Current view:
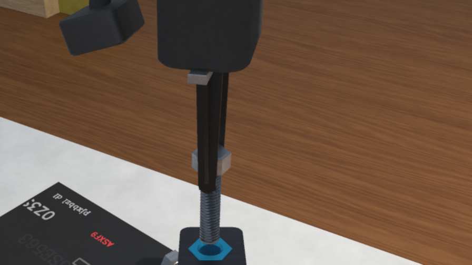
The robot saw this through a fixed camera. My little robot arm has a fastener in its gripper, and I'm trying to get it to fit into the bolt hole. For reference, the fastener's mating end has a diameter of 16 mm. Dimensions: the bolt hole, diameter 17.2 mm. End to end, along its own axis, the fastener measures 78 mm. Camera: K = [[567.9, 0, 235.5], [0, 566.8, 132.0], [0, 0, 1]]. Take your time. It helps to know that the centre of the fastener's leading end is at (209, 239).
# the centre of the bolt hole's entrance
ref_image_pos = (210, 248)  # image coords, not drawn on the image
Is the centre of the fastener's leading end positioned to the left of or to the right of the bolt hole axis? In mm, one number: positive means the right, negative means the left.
-0.8
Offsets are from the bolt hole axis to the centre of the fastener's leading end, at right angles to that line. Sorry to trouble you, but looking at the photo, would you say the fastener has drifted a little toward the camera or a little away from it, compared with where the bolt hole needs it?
toward
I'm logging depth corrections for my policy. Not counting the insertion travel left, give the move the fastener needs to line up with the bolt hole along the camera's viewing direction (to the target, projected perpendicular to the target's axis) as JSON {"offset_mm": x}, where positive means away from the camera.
{"offset_mm": 4.0}
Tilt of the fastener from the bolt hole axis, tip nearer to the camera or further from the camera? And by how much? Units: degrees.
Further, 3°
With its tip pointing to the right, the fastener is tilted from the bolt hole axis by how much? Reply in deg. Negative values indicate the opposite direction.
0
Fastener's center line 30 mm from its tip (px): (210, 206)
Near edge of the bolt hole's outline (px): (210, 254)
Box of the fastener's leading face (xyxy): [200, 233, 218, 244]
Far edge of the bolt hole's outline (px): (210, 242)
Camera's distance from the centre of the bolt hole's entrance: 46.7 cm
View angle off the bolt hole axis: 56°
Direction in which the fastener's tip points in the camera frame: [-0.04, 0.91, 0.42]
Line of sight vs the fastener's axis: 55°
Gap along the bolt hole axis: 11.2 mm
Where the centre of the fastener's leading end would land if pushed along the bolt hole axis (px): (209, 251)
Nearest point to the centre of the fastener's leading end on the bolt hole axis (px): (210, 236)
